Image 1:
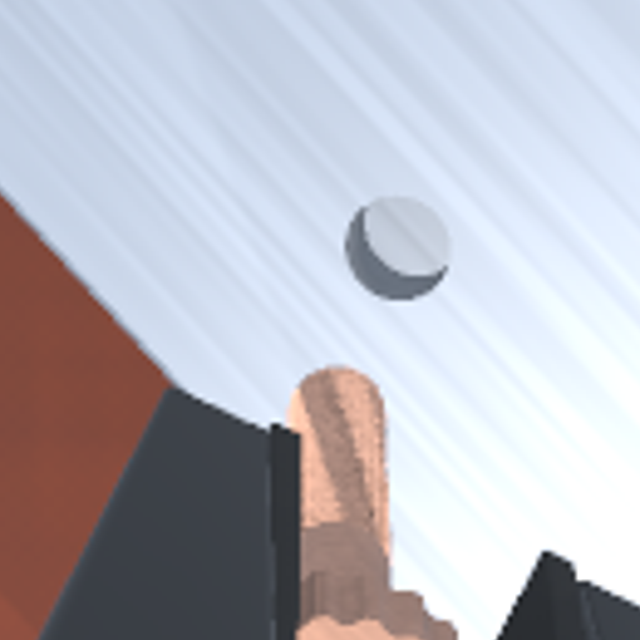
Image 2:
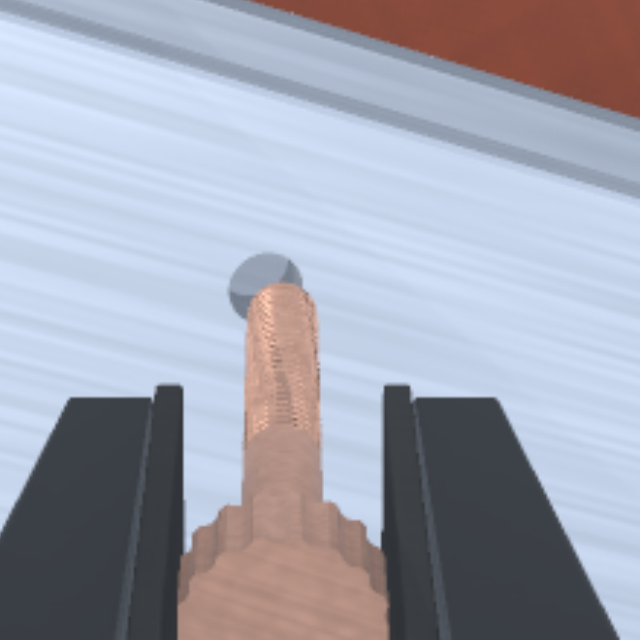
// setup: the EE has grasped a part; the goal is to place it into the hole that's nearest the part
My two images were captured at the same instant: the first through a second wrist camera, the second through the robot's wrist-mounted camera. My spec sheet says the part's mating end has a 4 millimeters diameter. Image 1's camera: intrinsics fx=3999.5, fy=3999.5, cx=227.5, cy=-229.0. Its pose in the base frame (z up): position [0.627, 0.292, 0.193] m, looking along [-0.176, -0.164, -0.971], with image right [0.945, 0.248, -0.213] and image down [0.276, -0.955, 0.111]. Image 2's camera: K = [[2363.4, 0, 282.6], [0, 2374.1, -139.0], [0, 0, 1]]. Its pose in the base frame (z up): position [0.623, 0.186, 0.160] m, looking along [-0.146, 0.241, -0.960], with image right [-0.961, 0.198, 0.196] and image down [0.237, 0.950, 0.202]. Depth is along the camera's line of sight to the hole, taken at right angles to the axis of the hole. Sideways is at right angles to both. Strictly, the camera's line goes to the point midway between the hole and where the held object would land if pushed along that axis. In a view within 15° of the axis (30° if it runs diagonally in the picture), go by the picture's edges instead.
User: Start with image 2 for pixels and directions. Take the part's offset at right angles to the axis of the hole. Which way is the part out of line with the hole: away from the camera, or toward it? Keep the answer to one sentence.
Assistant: It is out of line toward the camera.

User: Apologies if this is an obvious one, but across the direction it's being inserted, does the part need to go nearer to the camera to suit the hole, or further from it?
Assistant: further

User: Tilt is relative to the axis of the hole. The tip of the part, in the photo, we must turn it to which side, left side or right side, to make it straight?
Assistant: left

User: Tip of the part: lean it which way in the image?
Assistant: Left
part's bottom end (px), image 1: (337, 410)
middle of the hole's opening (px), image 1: (398, 248)
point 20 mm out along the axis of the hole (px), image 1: (309, 366)
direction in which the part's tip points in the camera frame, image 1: [0.03, -0.18, 0.98]
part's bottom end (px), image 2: (282, 313)
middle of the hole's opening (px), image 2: (265, 288)
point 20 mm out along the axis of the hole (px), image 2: (336, 429)
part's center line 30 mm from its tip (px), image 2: (282, 598)
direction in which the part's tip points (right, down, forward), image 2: [0.00, -0.23, 0.97]
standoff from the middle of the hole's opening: 12 mm
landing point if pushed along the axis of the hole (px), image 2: (242, 235)
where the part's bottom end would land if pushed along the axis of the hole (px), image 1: (390, 334)

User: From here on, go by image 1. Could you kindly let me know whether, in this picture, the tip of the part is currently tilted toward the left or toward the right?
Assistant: The tip is tilted toward the left.

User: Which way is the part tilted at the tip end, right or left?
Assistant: Left
